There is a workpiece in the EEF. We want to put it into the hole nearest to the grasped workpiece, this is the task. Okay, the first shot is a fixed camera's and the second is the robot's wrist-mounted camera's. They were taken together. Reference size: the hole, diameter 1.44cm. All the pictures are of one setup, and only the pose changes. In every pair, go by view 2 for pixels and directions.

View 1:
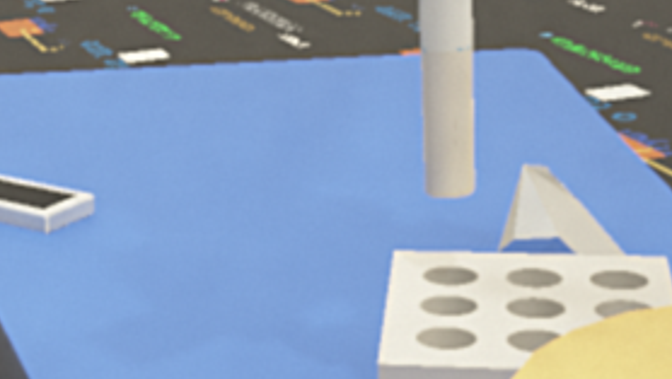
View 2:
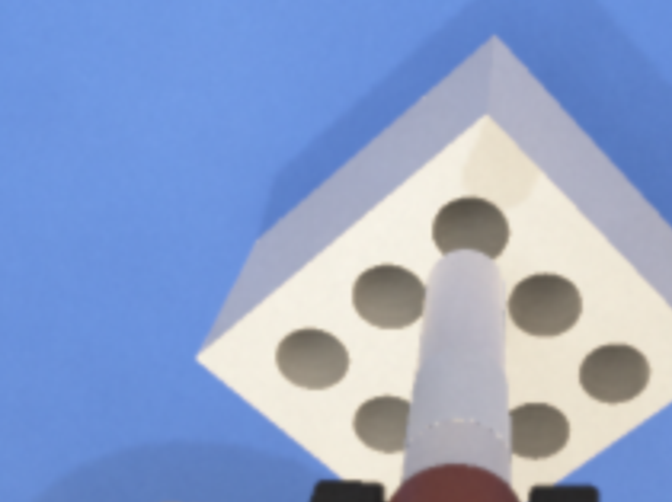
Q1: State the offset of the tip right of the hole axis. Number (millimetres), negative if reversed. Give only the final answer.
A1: 0.1
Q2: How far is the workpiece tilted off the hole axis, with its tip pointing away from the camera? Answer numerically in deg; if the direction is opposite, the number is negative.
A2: 7
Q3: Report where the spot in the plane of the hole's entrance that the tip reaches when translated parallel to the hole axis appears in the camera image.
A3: (472, 224)

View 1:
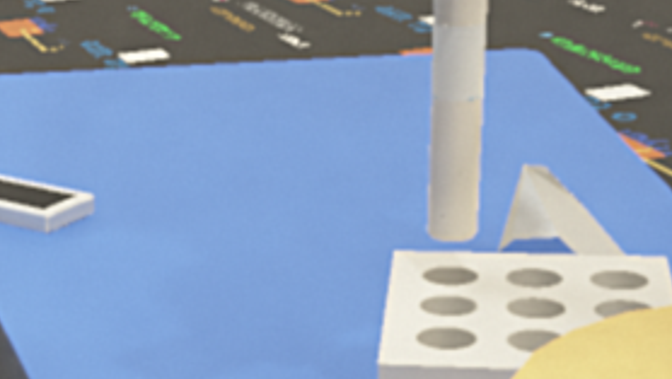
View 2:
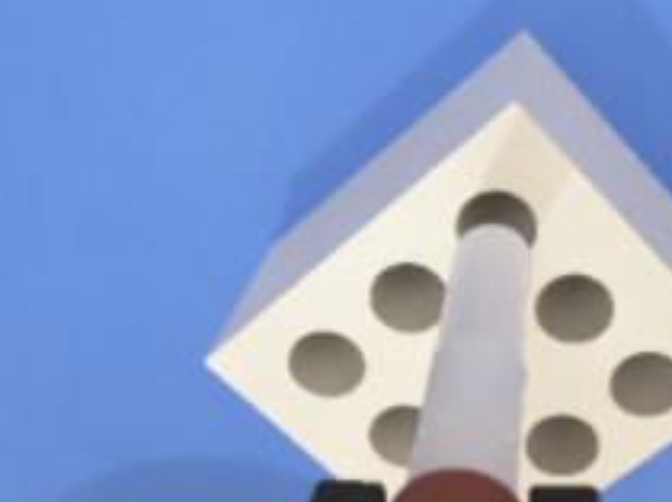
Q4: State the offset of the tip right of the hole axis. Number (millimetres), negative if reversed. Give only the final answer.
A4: 0.0
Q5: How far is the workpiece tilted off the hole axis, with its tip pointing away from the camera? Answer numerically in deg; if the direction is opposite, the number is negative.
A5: 0
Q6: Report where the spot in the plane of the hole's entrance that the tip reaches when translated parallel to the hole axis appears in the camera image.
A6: (496, 228)

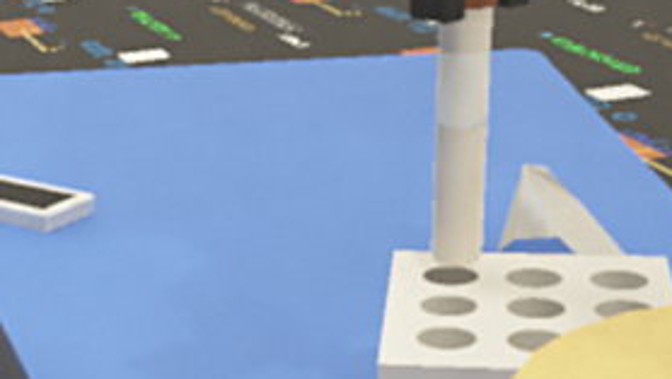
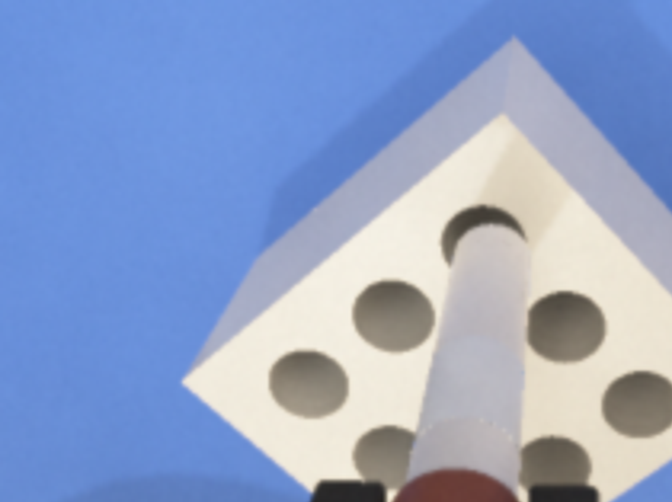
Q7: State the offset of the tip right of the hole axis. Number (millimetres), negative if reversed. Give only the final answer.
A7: 1.8
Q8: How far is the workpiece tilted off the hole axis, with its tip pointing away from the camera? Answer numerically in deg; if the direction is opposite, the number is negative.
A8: 0
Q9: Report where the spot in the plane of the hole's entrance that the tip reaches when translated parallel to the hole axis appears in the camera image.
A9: (494, 246)
